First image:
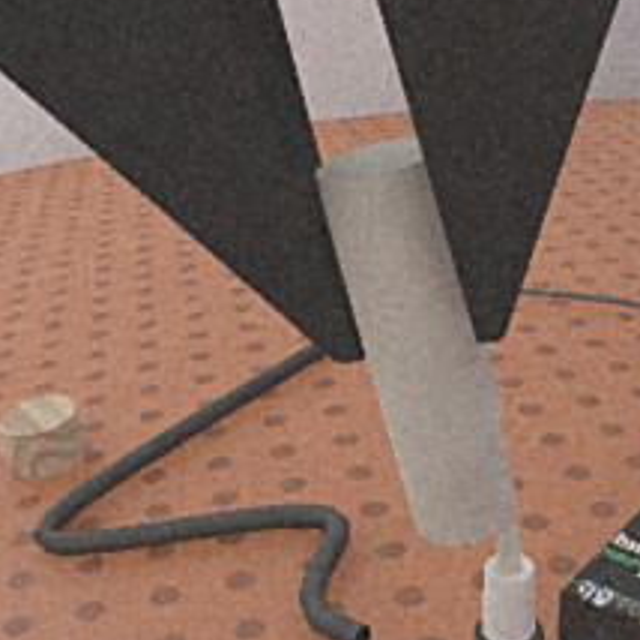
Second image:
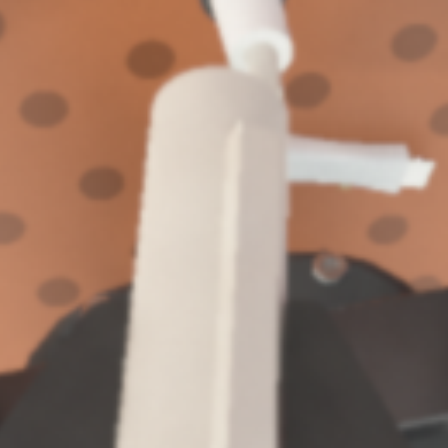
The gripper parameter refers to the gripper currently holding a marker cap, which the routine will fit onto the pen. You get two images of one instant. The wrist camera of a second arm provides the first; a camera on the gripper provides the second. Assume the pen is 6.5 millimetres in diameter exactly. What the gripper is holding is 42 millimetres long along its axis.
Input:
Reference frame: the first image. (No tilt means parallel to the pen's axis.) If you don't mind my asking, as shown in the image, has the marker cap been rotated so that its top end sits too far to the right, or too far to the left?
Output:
Its top end sits 10.7° too far to the left.
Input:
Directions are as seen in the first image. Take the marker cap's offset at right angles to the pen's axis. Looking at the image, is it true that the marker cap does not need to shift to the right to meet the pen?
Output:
No
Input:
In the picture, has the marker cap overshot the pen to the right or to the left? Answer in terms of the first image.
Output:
It has overshot to the left.
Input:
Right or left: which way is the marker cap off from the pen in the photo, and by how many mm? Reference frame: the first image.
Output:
Left, 5 mm
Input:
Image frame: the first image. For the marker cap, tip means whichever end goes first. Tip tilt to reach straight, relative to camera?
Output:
1.7° toward the camera.
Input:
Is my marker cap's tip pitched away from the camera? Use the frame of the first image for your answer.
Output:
Yes.
